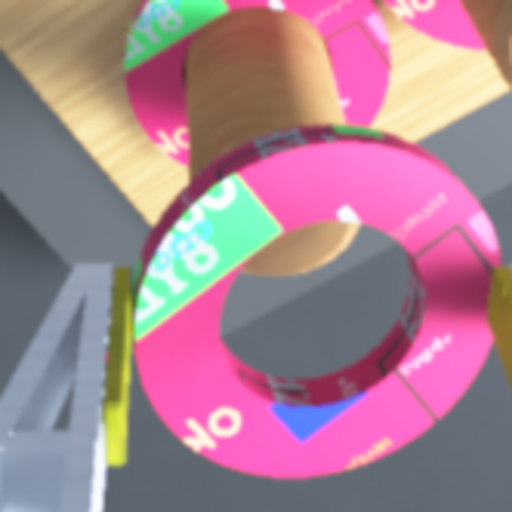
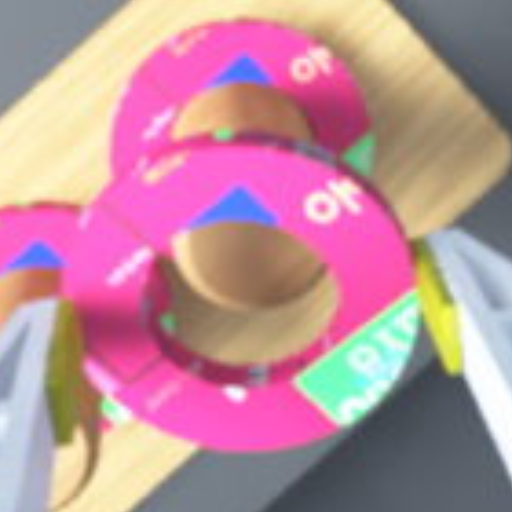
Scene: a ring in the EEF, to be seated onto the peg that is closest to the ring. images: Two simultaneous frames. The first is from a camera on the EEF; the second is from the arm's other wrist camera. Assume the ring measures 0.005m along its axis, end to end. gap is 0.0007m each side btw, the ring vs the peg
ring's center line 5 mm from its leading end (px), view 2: (240, 305)
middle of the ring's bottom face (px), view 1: (311, 290)
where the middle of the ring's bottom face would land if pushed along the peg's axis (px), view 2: (237, 240)
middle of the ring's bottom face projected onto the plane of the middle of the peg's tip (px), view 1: (299, 217)
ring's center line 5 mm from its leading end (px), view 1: (323, 315)
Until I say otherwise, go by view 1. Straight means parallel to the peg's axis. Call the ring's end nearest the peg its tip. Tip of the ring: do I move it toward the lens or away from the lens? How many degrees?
Toward the lens, 5.3°
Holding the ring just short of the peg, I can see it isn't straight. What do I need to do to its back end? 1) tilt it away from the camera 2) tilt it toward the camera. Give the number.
1
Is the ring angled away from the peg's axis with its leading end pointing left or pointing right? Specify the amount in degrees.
left, 10.7 degrees
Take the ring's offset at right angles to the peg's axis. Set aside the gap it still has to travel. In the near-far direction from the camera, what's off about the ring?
It's too far from the camera.
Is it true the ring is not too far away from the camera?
No
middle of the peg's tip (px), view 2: (258, 239)
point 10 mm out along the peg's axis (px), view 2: (264, 268)
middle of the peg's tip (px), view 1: (277, 215)
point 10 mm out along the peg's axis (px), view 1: (284, 266)
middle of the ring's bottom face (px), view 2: (243, 283)
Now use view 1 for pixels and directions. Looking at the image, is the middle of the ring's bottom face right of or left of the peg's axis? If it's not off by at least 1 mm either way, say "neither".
right
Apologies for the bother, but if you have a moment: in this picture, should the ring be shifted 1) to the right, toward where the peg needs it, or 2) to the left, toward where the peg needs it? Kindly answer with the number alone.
2
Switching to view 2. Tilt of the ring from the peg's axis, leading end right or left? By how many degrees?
right, 9.9 degrees
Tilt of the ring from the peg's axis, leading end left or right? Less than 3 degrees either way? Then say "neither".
right
